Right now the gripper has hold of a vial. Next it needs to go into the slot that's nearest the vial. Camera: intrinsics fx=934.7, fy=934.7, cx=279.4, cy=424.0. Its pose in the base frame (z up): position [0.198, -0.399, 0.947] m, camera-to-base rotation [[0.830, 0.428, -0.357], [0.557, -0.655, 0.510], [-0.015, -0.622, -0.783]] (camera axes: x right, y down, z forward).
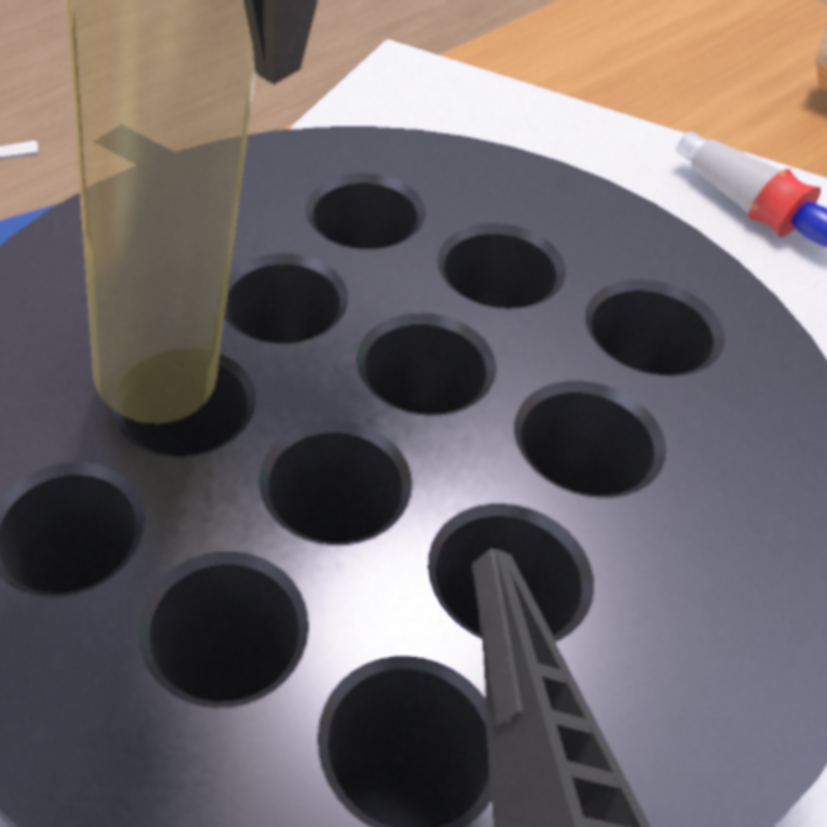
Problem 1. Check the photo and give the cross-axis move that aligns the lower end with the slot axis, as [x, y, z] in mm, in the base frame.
[7.2, 1.1, 0.0]

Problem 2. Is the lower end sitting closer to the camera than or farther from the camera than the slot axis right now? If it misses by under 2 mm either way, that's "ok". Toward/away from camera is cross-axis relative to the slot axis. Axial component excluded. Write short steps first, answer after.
Lower end at [155, 372], slot at [184, 400]
Gap along the axis ≈ 6.4 mm
Pushed straight in, it lands at [158, 390]
Its miss has a component of 13.8 px farther from the camera
Scale that way ≈ 3.16 px/mm
Offset = 13.8 / 3.16 = 4.4 mm
=> Farther

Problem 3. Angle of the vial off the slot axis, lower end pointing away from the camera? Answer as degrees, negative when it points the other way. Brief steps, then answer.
Lower end at [155, 372]
50 mm back along its center line: [159, 225]
If it were straight, that would be at [124, 201]
The difference has a component of 25.3 px closer to the camera
At about 3.31 px/mm, that's 25.3 / 3.31 = 7.6 mm
Its top leans asin(7.6 / 50) = 9° that way, so its lower end points farther from the camera
=> 9
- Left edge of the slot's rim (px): [121, 410]
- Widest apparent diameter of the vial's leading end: 110 px
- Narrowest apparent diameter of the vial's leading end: 90 px
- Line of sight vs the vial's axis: 34°
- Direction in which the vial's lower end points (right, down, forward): [-0.13, 0.51, 0.85]
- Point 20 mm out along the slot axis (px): [176, 342]
